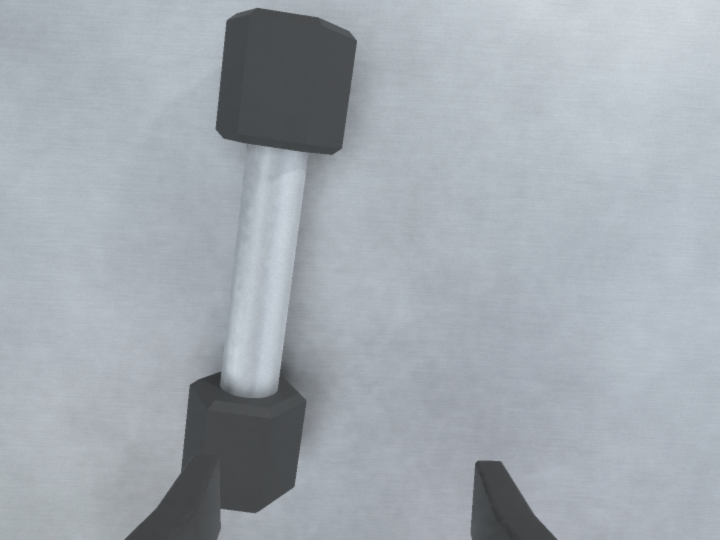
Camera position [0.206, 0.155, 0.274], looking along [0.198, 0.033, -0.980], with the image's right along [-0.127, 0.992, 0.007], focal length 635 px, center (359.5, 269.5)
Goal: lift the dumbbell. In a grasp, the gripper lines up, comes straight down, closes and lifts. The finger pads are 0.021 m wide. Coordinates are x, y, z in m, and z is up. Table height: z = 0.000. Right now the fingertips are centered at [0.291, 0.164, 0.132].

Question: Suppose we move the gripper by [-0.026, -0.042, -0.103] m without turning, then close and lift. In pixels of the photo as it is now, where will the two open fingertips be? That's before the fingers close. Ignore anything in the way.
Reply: [174, 280] and [332, 284]

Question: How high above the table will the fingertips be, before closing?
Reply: 0.030 m

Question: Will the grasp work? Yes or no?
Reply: No

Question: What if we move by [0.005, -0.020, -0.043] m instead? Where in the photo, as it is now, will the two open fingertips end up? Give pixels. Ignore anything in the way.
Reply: [182, 427] and [381, 431]

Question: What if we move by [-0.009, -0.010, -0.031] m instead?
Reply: [210, 405] and [424, 410]

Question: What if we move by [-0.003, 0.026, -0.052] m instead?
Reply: [335, 407] and [525, 411]
